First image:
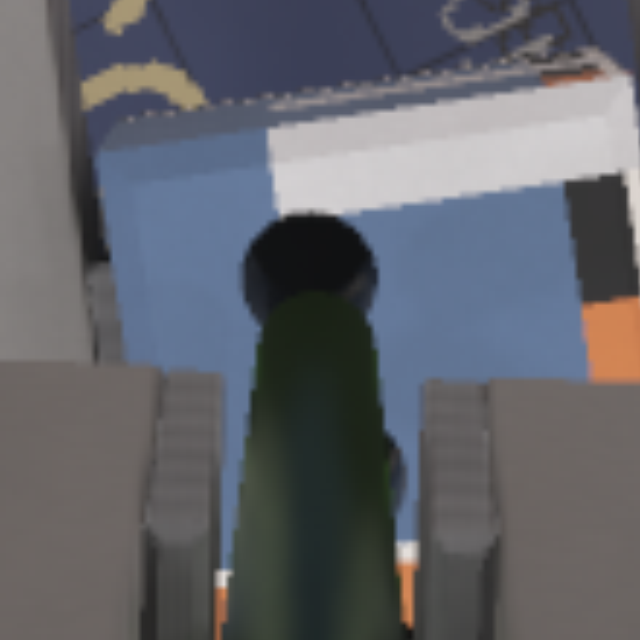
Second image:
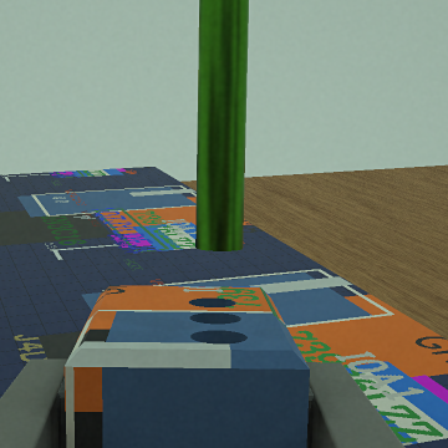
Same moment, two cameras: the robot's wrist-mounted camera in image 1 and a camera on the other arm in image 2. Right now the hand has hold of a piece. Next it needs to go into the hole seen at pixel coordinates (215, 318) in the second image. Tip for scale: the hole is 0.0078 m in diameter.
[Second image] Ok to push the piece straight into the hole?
No. Move the piece 9.1 mm to the far side. Then slide it straight in.
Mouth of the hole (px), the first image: (339, 479)
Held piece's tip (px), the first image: (316, 351)
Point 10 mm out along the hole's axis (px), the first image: (339, 509)
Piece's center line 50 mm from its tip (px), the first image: (314, 513)
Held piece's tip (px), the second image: (219, 247)
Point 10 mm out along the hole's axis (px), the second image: (216, 252)
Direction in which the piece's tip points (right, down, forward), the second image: [-0.01, 0.98, 0.18]
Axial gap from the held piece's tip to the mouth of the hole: 11.9 mm
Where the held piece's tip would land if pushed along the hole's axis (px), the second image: (217, 332)
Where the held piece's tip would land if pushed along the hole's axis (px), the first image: (316, 323)

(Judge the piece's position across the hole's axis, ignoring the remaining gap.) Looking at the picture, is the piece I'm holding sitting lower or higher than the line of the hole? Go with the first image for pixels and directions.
higher

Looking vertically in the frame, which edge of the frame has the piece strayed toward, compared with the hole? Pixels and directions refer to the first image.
The top edge
